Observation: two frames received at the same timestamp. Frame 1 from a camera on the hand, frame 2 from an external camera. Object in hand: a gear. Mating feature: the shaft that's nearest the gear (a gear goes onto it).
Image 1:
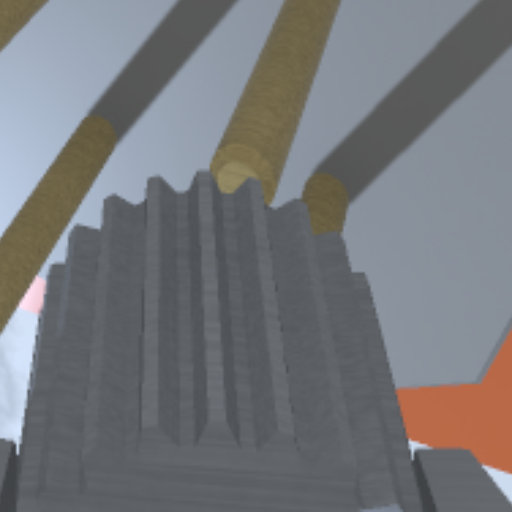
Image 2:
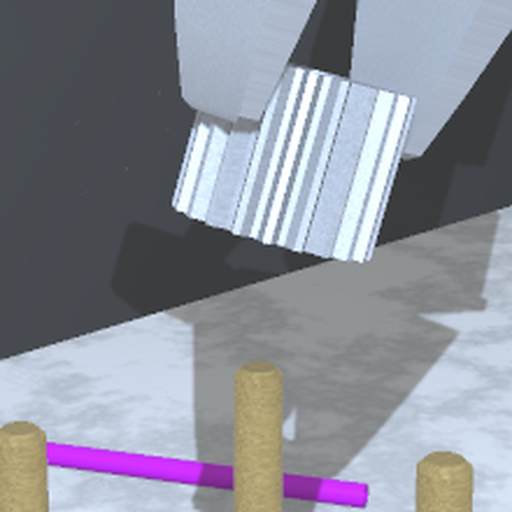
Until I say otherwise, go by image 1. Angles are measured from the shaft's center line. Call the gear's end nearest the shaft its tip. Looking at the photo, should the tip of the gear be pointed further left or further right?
It should be pointed further right.
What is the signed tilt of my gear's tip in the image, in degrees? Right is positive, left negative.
-17°
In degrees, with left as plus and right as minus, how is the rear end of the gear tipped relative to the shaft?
-17°
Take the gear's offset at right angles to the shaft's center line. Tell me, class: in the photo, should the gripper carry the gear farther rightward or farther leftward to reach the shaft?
It should carry it farther leftward.
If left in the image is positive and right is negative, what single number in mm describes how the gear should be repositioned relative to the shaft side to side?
+1.7 mm
